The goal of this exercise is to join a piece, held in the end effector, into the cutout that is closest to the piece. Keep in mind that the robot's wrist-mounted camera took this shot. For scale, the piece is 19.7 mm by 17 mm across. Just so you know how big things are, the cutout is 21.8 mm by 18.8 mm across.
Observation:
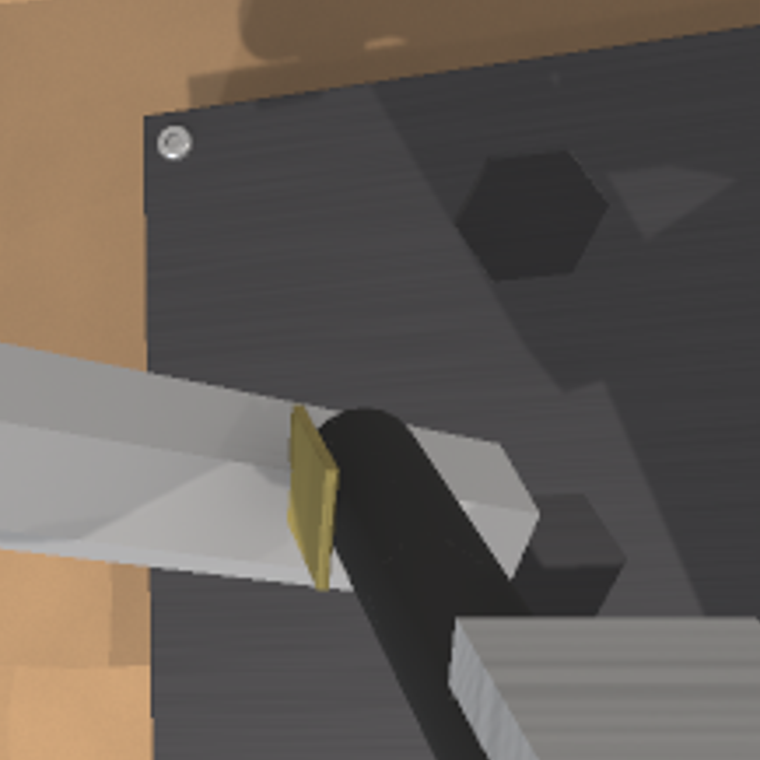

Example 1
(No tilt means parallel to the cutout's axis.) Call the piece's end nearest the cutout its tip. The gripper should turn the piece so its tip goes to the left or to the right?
So the tip goes to the left.

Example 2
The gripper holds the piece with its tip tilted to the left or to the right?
The tip is tilted to the right.

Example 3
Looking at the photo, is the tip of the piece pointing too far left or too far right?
It's pointing too far right.

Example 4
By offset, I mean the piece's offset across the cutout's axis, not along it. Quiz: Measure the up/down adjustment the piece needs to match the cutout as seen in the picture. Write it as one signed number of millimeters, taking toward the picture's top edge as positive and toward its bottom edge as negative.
+0.9 mm
